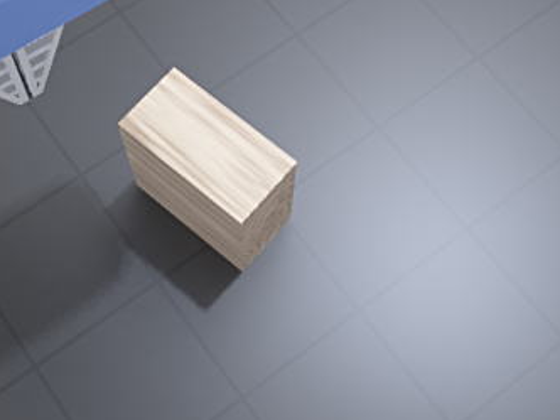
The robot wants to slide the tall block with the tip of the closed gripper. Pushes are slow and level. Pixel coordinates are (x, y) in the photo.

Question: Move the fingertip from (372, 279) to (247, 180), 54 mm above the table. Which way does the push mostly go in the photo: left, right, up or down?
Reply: left

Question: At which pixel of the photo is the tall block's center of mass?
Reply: (210, 174)

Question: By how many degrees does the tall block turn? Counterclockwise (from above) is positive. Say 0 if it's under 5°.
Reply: 0
